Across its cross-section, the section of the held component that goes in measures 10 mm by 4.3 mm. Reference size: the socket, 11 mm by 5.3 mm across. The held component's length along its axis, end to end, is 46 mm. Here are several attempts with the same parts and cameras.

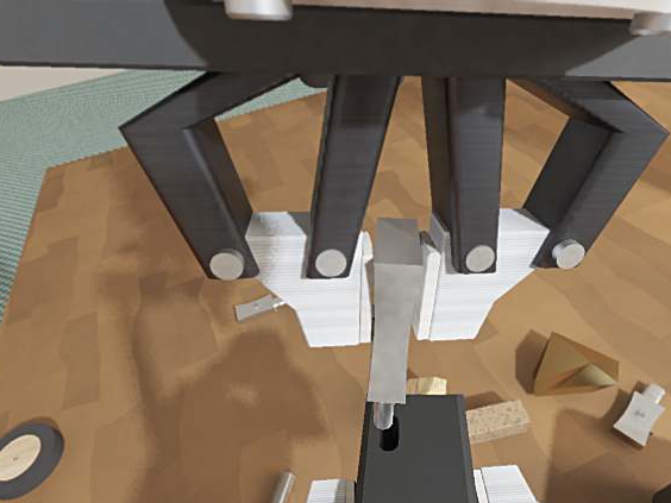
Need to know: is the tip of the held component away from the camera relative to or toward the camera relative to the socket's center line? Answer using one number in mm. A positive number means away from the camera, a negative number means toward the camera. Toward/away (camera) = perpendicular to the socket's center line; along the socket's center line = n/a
-4.2
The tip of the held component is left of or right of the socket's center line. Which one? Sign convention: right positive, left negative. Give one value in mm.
-0.8
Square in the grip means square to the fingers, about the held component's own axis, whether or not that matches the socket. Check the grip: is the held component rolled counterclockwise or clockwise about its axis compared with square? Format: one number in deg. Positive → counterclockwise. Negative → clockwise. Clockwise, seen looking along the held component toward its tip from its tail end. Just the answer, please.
-9.9
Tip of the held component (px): (383, 412)
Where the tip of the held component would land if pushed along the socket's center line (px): (387, 446)
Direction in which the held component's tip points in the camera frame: [-0.03, 0.84, 0.55]

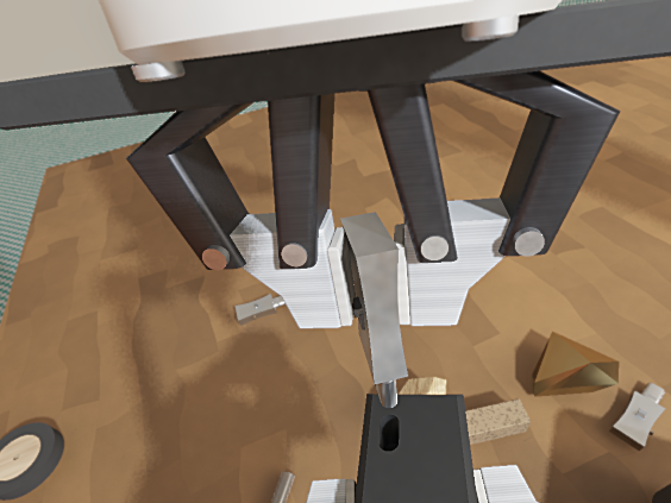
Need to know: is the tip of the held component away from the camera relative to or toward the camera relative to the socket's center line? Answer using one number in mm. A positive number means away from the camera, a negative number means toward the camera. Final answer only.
3.1
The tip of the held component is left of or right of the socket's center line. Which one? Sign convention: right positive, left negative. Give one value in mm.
0.6
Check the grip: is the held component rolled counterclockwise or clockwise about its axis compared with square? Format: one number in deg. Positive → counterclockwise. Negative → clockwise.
17.7
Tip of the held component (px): (386, 393)
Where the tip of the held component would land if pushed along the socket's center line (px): (390, 422)
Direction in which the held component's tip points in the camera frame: [0.11, 0.83, 0.55]

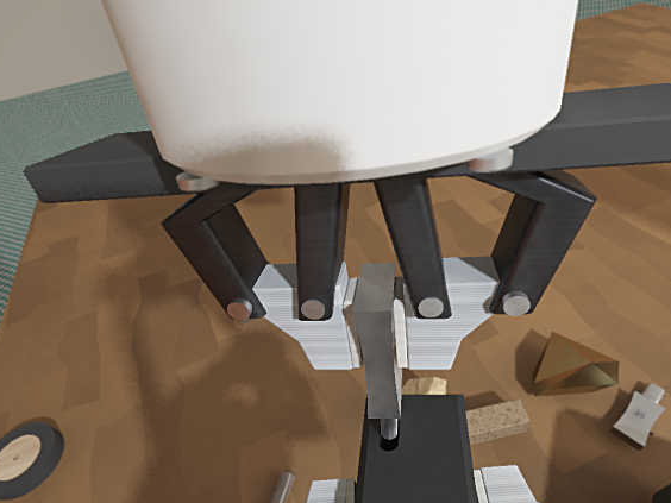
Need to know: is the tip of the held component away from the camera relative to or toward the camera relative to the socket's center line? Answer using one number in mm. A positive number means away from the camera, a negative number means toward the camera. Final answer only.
2.2
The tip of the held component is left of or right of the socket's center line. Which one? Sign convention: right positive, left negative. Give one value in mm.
0.5
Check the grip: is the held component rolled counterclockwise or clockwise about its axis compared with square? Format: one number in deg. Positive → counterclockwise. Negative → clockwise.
0.0
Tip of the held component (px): (389, 424)
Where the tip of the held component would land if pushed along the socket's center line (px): (390, 424)
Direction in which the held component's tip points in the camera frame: [0.10, 0.83, 0.55]

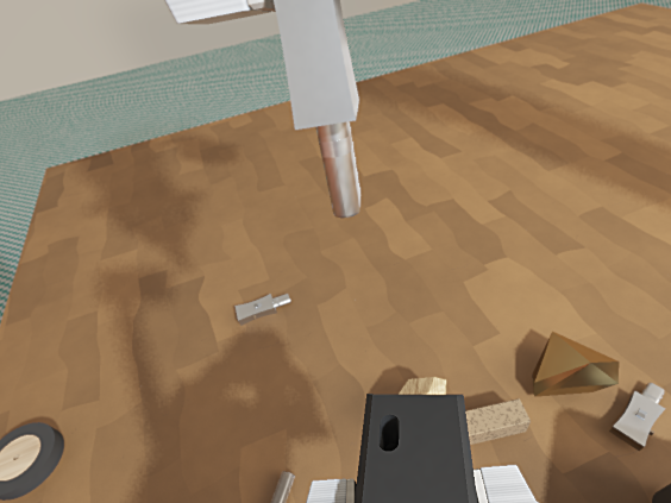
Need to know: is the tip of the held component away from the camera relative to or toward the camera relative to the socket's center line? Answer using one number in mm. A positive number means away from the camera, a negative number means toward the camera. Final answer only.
-2.8
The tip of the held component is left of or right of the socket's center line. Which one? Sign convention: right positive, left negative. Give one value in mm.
-1.8
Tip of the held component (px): (347, 206)
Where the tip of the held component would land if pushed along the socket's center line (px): (383, 442)
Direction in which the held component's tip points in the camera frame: [0.14, 0.83, 0.54]

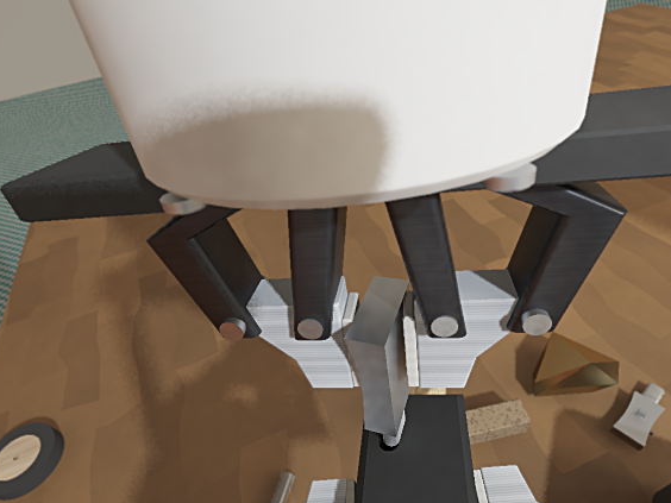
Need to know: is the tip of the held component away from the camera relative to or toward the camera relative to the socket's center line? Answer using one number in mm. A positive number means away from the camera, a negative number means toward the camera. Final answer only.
0.3
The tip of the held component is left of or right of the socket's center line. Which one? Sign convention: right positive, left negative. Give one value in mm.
1.6
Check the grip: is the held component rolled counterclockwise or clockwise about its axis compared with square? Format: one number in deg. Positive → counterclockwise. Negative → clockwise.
-13.9
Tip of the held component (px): (394, 429)
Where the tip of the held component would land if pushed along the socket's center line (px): (394, 430)
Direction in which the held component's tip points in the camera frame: [0.12, 0.75, 0.65]

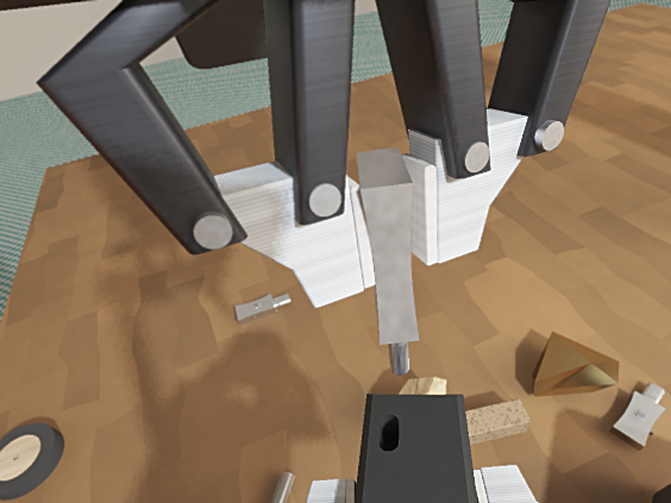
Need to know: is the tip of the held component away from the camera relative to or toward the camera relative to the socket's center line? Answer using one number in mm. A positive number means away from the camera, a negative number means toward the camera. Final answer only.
1.7
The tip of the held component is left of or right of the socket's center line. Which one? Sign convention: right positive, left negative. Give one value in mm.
4.4
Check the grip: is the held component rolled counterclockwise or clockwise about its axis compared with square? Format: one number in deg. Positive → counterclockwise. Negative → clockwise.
-21.6
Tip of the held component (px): (398, 359)
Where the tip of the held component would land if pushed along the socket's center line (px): (404, 425)
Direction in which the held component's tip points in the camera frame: [0.11, 0.80, 0.58]

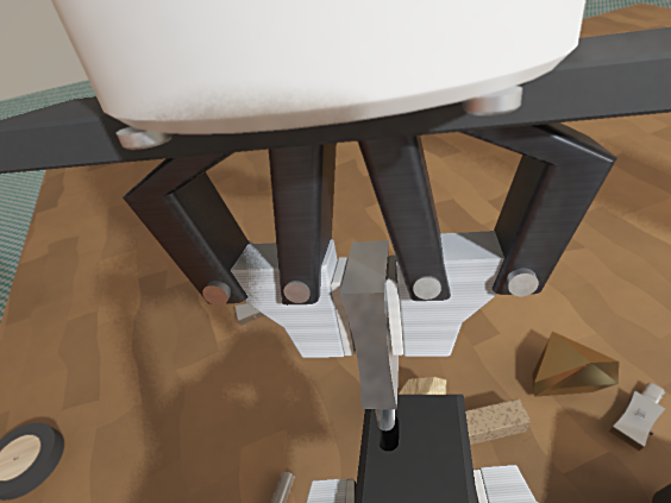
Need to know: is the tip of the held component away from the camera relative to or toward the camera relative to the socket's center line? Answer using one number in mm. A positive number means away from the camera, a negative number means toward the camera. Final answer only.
0.0
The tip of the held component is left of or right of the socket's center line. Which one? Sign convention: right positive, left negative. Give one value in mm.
0.0
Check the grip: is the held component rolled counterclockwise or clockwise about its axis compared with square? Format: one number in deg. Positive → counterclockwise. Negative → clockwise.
0.0
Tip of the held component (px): (386, 414)
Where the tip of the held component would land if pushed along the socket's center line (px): (389, 432)
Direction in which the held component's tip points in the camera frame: [0.11, 0.81, 0.58]

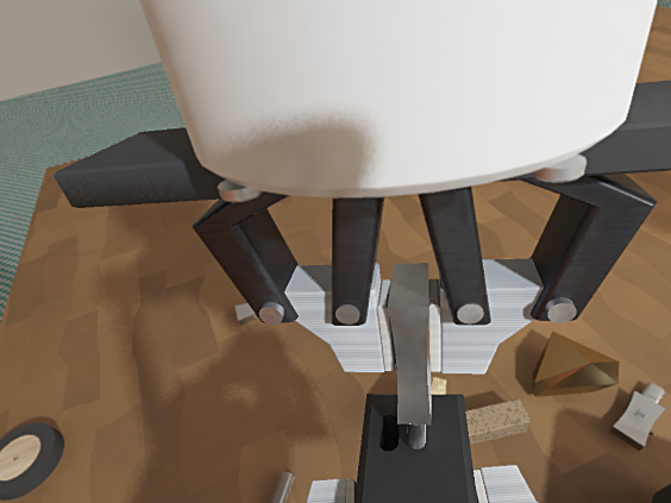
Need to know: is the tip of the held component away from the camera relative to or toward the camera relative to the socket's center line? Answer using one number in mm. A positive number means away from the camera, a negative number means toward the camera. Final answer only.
-1.5
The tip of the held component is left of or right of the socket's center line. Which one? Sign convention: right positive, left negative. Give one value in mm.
7.3
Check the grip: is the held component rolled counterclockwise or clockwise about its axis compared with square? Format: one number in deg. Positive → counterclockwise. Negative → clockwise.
0.0
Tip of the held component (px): (417, 433)
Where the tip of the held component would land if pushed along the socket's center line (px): (417, 435)
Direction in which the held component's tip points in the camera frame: [0.10, 0.86, 0.50]
